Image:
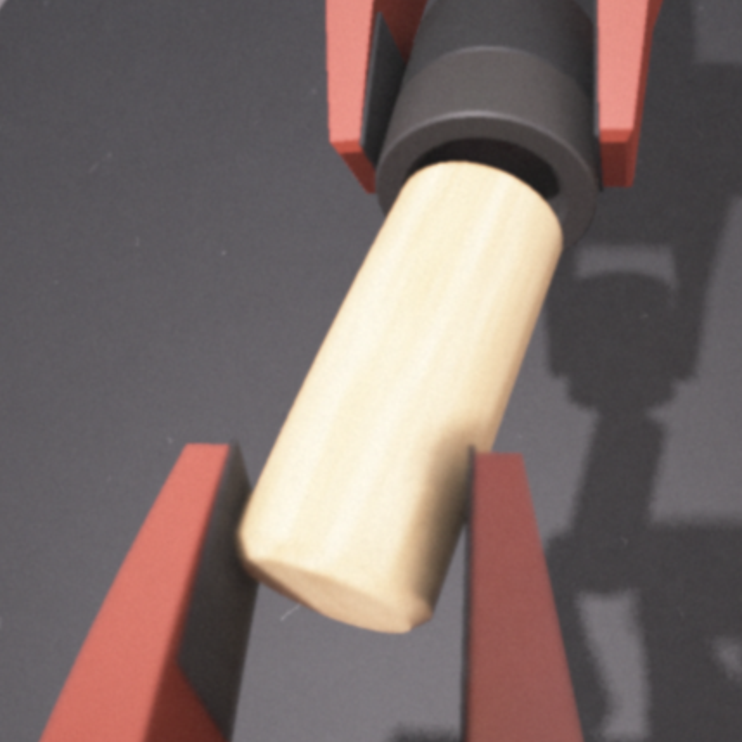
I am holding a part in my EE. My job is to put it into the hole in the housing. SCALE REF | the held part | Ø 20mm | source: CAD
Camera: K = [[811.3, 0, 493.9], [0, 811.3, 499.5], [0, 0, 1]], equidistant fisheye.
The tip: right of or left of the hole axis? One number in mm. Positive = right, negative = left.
0.2
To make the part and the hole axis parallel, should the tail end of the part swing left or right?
Right
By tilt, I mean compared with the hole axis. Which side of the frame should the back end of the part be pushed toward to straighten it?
Right
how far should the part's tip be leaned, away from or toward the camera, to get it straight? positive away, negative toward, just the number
+2°
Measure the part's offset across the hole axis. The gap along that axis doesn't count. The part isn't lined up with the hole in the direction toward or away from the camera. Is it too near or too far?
Too near
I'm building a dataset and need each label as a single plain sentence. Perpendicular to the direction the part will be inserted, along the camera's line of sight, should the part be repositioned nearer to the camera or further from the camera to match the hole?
It should be repositioned further from the camera.
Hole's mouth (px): (484, 199)
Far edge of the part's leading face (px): (477, 260)
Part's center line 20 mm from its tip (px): (426, 347)
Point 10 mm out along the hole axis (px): (476, 253)
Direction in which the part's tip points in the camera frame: [0.29, -0.88, 0.38]
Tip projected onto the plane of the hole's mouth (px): (492, 158)
